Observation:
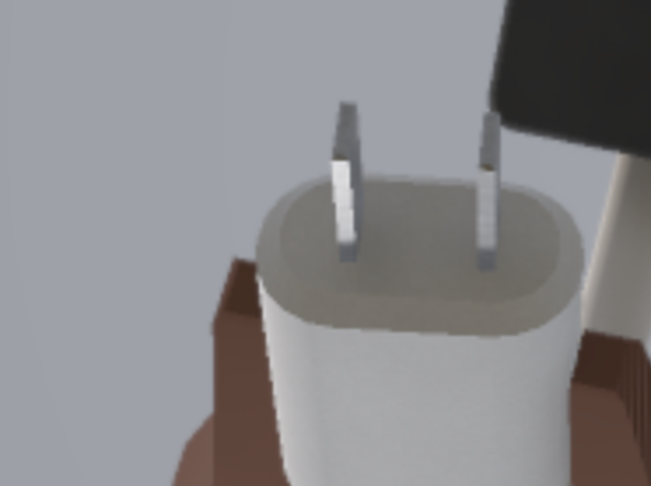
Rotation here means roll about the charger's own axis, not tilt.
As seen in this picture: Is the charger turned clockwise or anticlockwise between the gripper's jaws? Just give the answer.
Anticlockwise
